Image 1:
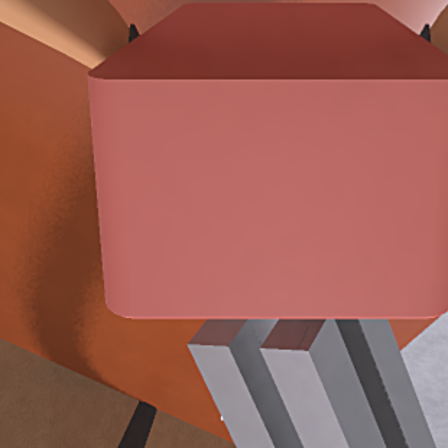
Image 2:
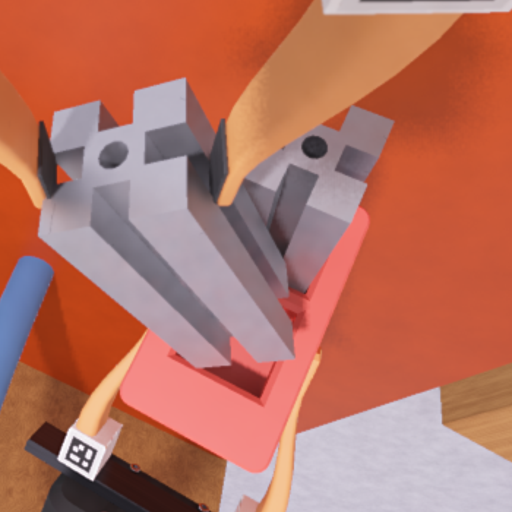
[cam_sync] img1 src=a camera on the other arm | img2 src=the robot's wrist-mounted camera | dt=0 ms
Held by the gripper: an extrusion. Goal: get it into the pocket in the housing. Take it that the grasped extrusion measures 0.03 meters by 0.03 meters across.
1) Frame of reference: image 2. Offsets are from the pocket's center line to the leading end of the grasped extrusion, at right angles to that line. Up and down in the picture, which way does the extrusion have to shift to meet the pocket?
Down
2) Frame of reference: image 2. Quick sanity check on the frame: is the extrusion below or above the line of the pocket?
Above
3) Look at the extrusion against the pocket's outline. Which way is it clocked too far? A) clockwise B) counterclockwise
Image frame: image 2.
B
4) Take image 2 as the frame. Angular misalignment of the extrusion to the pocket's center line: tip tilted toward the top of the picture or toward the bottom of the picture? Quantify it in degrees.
Down, 10°
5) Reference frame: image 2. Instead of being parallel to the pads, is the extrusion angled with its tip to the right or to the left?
Right
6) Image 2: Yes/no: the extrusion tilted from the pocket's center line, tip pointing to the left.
No
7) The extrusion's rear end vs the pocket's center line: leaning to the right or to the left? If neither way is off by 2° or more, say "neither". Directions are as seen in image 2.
Left
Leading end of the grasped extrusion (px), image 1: (277, 297)
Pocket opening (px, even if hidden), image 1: (275, 212)
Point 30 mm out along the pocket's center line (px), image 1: (276, 339)
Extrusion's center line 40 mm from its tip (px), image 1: (338, 440)
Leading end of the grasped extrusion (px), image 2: (241, 315)
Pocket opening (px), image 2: (236, 333)
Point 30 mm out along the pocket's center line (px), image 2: (241, 316)
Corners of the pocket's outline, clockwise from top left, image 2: (214, 272), (298, 312), (260, 398), (174, 353)
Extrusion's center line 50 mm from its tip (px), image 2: (186, 246)
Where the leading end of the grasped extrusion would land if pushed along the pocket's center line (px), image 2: (238, 326)
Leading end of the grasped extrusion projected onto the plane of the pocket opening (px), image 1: (277, 207)
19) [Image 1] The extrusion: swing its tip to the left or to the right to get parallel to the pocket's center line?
Right
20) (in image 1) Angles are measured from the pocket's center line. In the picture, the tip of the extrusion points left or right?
left
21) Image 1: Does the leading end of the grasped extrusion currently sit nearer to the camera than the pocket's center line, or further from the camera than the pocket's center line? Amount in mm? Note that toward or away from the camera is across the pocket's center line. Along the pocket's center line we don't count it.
Further, 2 mm
